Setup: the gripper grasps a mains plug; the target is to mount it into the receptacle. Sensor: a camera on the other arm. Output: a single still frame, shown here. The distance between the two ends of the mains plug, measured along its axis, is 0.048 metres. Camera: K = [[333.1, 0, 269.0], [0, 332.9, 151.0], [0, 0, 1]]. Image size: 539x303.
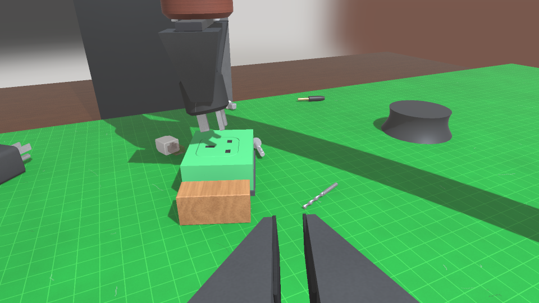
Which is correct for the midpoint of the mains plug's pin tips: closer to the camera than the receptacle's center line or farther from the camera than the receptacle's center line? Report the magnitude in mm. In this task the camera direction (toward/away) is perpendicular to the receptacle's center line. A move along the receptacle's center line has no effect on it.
Can't tell exactly from this view: probably between 1 mm closer and 9 mm farther. A closer look or another angle would help.
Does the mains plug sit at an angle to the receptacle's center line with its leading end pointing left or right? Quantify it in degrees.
9° right
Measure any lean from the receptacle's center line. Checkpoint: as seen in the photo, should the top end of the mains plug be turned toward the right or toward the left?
right
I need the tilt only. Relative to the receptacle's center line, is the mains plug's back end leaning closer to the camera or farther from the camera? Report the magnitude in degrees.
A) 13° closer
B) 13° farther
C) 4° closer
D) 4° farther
B
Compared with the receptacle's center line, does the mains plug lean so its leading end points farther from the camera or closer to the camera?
closer
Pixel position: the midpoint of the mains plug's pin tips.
(213, 129)
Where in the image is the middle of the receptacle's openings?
(218, 146)
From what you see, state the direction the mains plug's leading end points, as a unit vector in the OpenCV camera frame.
[0.20, 0.95, 0.24]
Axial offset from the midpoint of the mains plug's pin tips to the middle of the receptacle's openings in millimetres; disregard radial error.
16 mm
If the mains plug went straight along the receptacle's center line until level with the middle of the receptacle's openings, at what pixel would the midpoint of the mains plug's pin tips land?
(215, 145)
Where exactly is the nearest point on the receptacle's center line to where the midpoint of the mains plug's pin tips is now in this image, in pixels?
(217, 130)
